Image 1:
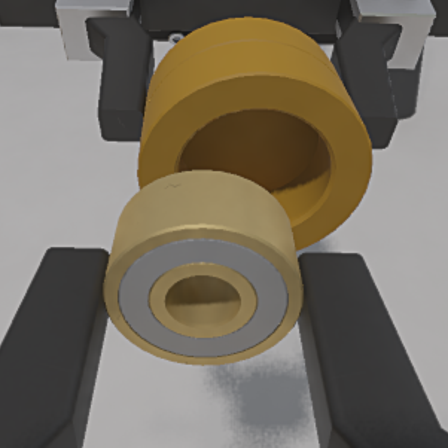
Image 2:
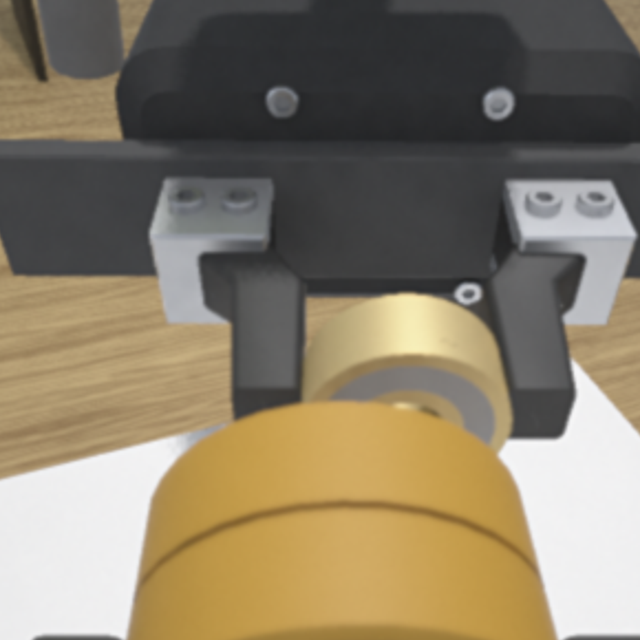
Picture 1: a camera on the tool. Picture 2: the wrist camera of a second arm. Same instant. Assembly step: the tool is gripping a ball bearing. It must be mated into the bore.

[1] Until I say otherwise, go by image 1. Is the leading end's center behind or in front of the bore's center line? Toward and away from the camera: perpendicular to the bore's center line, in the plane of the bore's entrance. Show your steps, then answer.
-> Image 1: leading end at (203, 241), bore at (254, 177)
Image 2: leading end at (405, 431), bore at (336, 532)
Let g be the gap along the axis, d the offset away from image 1's camera, and s the offset to the right in image 1
s ≈ -9.1 mm
In image 1 it looks 8.2 mm out along the axis: 0.63 g + 0.77 d + 0.06 s = 8.2
In image 2 it looks 11.9 mm out along the axis: 0.8 g - 0.59 d + 0.08 s = 11.9
Solving: g = 15.1 mm, d = -1.0 mm
Final answer: in front
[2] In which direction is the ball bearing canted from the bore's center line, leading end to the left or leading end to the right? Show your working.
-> Leading end at (203, 241)
10 mm back along its center line: (202, 297)
If it were straight, that would be at (205, 298)
The difference has a component of 2.0 px to the left
At about 7.63 px/mm, that's 2.0 / 7.63 = 0.3 mm
Its tail end leans asin(0.3 / 10) = 2° that way, so its leading end points to the right
Final answer: right
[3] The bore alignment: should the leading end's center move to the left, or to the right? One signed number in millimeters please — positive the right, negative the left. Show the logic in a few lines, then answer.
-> Leading end at (203, 241), bore at (254, 177)
Gap along the axis ≈ 15.0 mm
Pushed straight in, it lands at (201, 176)
Its miss has a component of 52.5 px to the left
Scale that way ≈ 5.8 px/mm
Offset = 52.5 / 5.8 = 9.1 mm
Final answer: +9.1
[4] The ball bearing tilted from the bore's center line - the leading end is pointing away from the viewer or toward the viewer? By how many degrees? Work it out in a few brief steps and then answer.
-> Leading end at (203, 241)
10 mm back along its center line: (202, 297)
If it were straight, that would be at (205, 298)
The difference has a component of 1.4 px toward the viewer
At about 5.22 px/mm, that's 1.4 / 5.22 = 0.3 mm
Its tail end leans asin(0.3 / 10) = 2° that way, so its leading end points away from the viewer
Final answer: away, 2°
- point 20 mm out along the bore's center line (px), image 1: (269, 268)
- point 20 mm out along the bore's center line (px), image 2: (331, 405)
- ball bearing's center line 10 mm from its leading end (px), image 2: (400, 375)
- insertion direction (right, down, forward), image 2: [0.04, 0.70, -0.71]
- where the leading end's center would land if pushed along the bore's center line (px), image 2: (418, 529)
